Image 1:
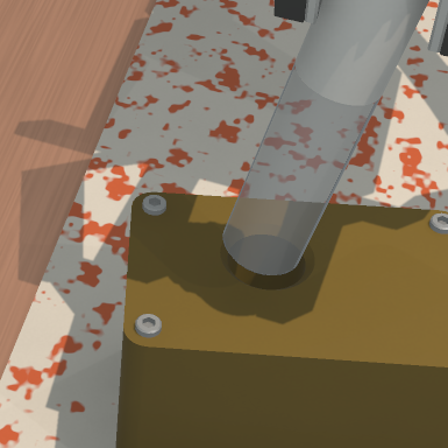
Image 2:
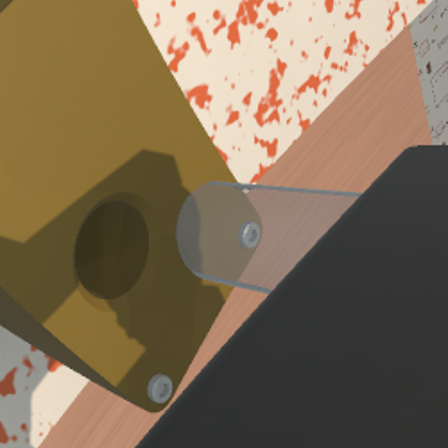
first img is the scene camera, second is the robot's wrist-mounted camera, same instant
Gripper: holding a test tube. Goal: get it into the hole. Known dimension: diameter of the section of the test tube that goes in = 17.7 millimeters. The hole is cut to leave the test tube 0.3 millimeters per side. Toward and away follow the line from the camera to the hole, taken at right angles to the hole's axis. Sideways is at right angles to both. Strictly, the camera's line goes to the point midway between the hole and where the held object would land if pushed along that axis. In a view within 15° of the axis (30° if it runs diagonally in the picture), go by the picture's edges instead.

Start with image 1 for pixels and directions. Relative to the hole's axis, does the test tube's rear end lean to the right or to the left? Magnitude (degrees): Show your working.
Tip at (260, 248)
50 mm back along its center line: (343, 65)
If it were straight, that would be at (292, 60)
The difference has a component of 51.6 px to the right
At about 5.34 px/mm, that's 51.6 / 5.34 = 9.7 mm
Its rear end leans asin(9.7 / 50) = 11° that way, so its tip points to the left
Final answer: 11° right
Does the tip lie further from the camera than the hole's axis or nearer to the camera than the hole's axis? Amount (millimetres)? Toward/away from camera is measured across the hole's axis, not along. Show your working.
Image 1: tip at (260, 248), hole at (267, 255)
Image 2: tip at (212, 230), hole at (119, 253)
Let g be the gap along the axis, d the offset away from image 1's camera, and s the offset to the right in image 1
s ≈ -1.9 mm
In image 1 it looks 1.3 mm out along the axis: 0.72 g + 0.69 d = 1.3
In image 2 it looks 14.8 mm out along the axis: 0.67 g - 0.37 d - 0.65 s = 14.8
Solving: g = 13.5 mm, d = -12.2 mm
Final answer: 12.2 mm nearer
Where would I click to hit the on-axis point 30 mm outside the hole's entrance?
(285, 157)
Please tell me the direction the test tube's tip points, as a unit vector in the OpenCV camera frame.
[-0.22, 0.68, 0.70]
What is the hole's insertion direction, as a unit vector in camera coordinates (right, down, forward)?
[-0.02, 0.70, 0.72]
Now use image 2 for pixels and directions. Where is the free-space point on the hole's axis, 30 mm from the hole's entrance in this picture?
(238, 297)
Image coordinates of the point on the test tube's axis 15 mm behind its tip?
(266, 239)
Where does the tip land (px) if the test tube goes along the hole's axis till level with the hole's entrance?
(162, 215)
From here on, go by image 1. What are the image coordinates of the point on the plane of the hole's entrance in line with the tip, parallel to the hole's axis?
(252, 291)
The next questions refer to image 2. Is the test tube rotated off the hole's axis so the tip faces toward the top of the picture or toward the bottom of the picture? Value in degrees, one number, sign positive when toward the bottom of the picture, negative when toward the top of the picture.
4
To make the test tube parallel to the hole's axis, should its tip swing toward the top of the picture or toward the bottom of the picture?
Up
